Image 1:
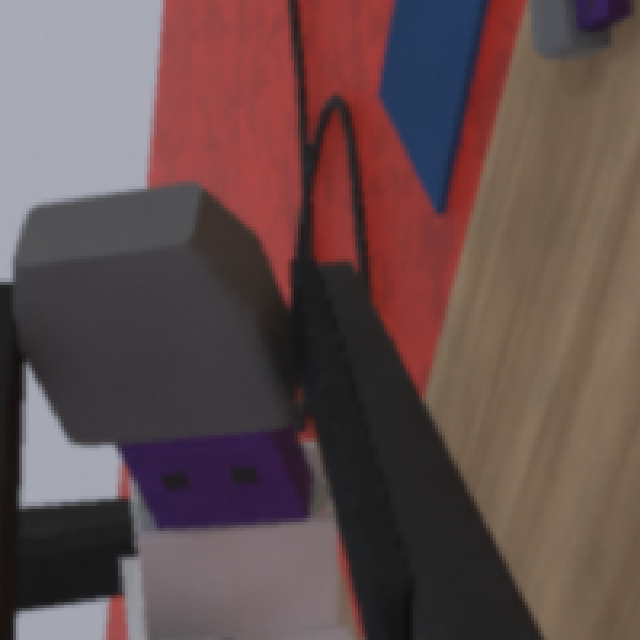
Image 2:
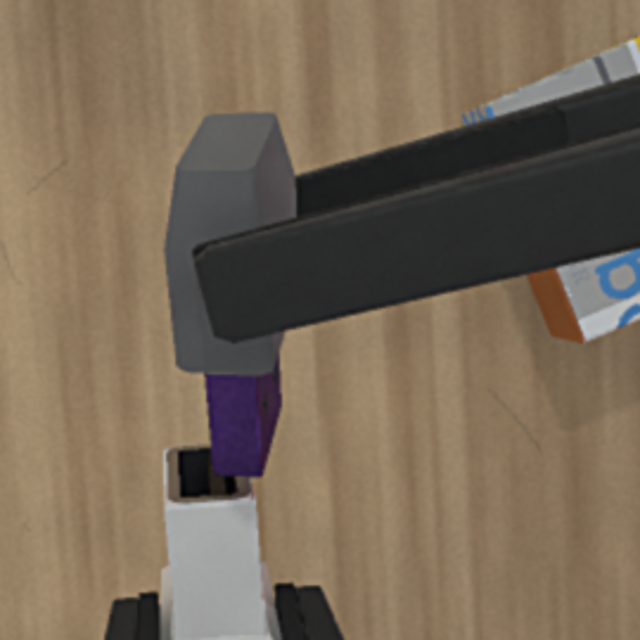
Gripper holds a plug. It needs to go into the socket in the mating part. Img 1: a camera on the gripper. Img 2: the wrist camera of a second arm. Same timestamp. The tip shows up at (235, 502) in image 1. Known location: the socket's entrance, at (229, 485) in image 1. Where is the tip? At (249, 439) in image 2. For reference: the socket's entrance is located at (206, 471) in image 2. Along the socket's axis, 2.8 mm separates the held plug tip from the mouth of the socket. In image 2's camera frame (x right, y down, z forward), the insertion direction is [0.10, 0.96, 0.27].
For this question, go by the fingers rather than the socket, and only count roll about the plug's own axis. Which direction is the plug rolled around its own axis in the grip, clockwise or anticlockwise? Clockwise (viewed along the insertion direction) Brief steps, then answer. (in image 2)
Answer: Across its tip, its midline runs from (225, 438) to (273, 441)
Square in the fingers, that would run from (224, 441) to (273, 438)
So it's rolled about 13° clockwise
Final answer: clockwise
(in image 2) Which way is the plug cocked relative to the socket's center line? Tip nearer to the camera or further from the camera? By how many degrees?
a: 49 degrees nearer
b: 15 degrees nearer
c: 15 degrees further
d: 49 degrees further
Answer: c
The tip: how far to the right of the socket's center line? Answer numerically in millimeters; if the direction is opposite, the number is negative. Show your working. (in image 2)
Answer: Tip at (249, 439), socket at (206, 471)
Gap along the axis ≈ 2.8 mm
Pushed straight in, it lands at (250, 468)
Its miss has a component of 44.7 px to the right
Scale that way ≈ 10.77 px/mm
Offset = 44.7 / 10.77 = 4.2 mm
Final answer: 4.2
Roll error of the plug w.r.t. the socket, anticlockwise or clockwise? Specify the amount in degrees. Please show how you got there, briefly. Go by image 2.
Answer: Across its tip, its midline runs from (225, 438) to (273, 441)
Matched to the socket, that would run from (224, 442) to (273, 437)
So it's rolled about 15° clockwise
Final answer: clockwise, 15 degrees
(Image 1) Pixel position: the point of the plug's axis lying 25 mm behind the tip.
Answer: (126, 267)
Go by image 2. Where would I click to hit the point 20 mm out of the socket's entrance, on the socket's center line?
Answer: (189, 261)
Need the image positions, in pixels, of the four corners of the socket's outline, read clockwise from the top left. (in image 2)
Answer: (177, 450), (230, 446), (238, 494), (179, 499)
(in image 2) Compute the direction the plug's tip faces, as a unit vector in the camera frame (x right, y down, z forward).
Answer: [0.12, 0.85, 0.50]
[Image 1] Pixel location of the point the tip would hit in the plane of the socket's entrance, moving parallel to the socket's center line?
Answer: (237, 527)
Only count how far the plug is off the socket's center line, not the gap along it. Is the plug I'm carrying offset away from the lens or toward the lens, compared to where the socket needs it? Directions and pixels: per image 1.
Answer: It's offset toward the lens.
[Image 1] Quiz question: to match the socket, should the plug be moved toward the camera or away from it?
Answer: Away from it
